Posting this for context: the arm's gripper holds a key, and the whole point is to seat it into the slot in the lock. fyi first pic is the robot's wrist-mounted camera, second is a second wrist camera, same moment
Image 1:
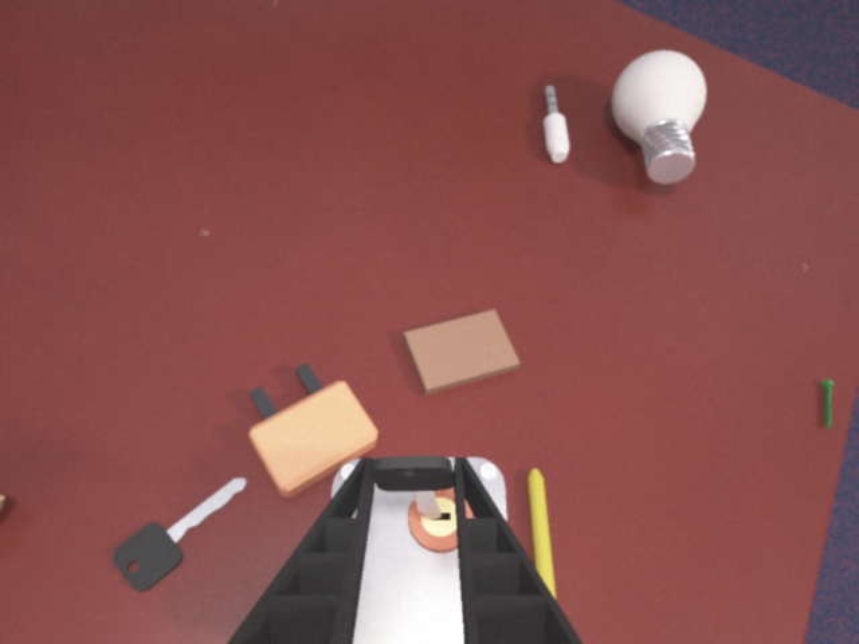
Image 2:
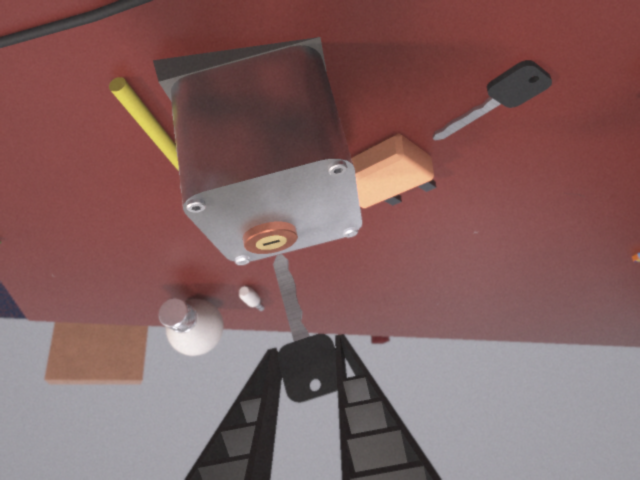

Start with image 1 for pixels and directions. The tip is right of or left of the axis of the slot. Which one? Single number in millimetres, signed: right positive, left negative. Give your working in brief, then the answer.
Tip at [432, 516], slot at [440, 516]
Gap along the axis ≈ 6.9 mm
Pushed straight in, it lands at [432, 521]
Its miss has a component of 7.6 px left
Scale that way ≈ 3.09 px/mm
Offset = 7.6 / 3.09 = 2.5 mm
=> -2.5
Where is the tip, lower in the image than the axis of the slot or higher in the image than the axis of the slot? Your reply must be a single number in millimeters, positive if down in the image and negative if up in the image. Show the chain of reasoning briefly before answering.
Tip at [432, 516], slot at [440, 516]
Gap along the axis ≈ 6.9 mm
Pushed straight in, it lands at [432, 521]
Its miss has a component of 5.0 px down in the image
Scale that way ≈ 3.15 px/mm
Offset = 5.0 / 3.15 = 1.6 mm
=> 1.6
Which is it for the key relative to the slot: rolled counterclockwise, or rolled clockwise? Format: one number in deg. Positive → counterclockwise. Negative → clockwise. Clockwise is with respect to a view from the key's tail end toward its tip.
0
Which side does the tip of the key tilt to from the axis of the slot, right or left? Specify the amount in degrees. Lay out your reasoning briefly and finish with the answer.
Tip at [432, 516]
50 mm back along its center line: [409, 467]
If it were straight, that would be at [423, 466]
The difference has a component of 14.0 px left
At about 4.07 px/mm, that's 14.0 / 4.07 = 3.4 mm
Its tail end leans asin(3.4 / 50) = 4° that way, so its tip points right
=> Right, 4°
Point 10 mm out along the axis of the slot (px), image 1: [439, 508]
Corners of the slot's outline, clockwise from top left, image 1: [430, 512], [451, 512], [451, 520], [429, 520]
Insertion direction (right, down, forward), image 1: [0.05, 0.51, 0.86]
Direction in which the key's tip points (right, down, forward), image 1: [0.11, 0.51, 0.85]
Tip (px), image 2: [279, 255]
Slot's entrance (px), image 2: [271, 242]
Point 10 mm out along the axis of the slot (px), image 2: [275, 266]
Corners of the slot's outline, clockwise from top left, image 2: [262, 243], [279, 239], [280, 241], [263, 246]
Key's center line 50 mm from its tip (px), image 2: [315, 385]
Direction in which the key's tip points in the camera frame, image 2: [-0.28, -0.87, 0.41]
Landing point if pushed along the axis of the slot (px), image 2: [276, 239]
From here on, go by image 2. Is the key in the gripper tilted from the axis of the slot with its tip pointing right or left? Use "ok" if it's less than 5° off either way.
ok
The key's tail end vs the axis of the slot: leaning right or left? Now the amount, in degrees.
Right, 4°
